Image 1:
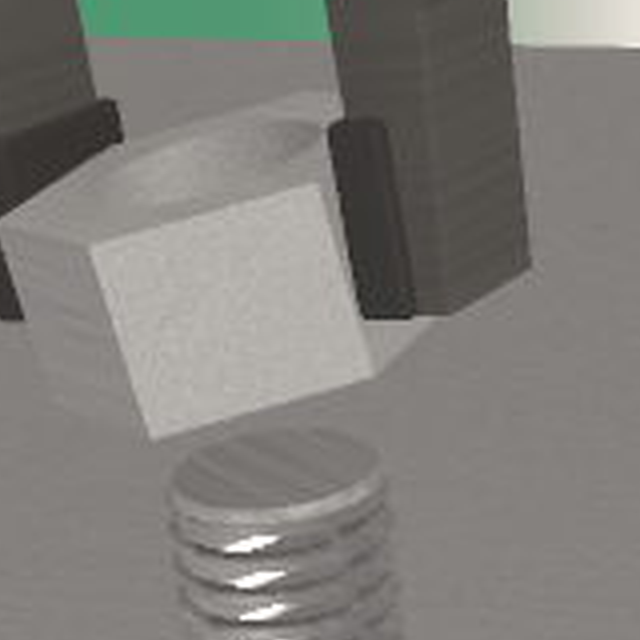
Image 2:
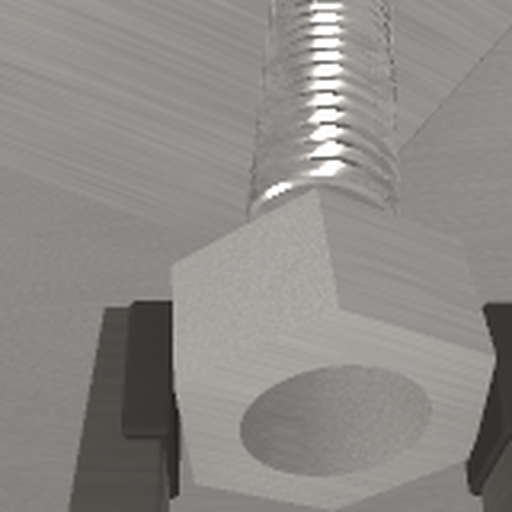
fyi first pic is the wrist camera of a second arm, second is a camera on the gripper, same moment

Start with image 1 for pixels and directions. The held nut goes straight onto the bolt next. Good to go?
No. Tilt the held nut's rear end 10° right, pivoting on its leading end. Then guide it straight on.
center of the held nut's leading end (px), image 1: (262, 347)
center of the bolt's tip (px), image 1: (276, 467)
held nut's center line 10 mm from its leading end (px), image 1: (229, 239)
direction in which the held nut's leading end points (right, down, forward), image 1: [0.26, 0.93, 0.27]
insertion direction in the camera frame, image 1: [0.09, 0.96, 0.28]
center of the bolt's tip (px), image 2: (321, 235)
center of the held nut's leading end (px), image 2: (317, 305)
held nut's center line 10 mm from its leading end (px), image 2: (328, 373)
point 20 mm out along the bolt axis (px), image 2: (314, 369)
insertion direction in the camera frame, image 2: [0.10, -0.84, 0.53]
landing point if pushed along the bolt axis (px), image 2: (321, 235)
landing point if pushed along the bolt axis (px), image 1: (276, 467)
